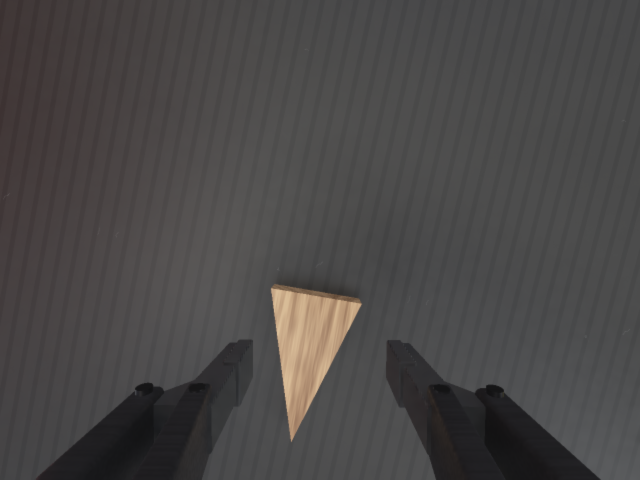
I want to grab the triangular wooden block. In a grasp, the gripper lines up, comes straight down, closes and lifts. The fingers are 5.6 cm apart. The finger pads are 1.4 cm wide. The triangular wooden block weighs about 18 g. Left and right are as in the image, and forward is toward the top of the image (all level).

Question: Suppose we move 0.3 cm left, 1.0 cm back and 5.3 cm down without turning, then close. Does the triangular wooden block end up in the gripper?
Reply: Yes

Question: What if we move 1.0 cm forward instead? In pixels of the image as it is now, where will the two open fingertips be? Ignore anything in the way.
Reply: [252, 334] and [385, 334]
